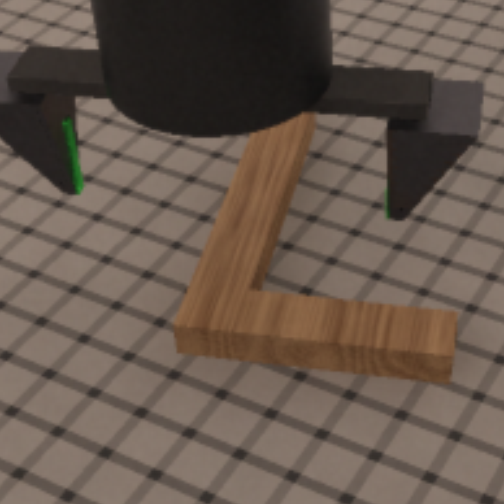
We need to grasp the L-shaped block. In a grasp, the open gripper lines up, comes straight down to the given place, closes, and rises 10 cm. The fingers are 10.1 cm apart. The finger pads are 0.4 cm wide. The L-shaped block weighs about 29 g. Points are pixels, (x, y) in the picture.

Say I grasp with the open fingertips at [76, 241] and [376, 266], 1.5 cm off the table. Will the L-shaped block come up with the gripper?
No.
